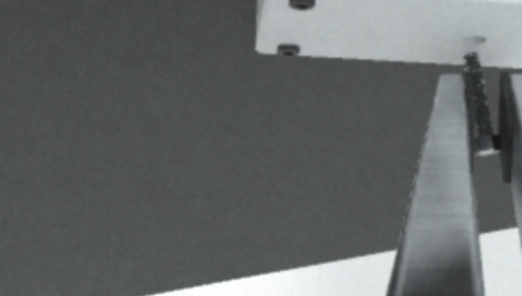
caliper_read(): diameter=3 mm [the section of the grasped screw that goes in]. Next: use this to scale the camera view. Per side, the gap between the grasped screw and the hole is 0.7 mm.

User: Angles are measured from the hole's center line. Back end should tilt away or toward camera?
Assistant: toward
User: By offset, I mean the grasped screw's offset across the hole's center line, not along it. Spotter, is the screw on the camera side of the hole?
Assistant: No
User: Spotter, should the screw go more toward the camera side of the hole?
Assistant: Yes
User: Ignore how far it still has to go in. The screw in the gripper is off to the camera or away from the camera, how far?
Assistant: Away from the camera, 7 mm.
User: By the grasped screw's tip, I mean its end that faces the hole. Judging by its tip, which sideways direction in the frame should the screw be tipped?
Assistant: Right
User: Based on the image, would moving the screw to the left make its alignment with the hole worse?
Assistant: Yes
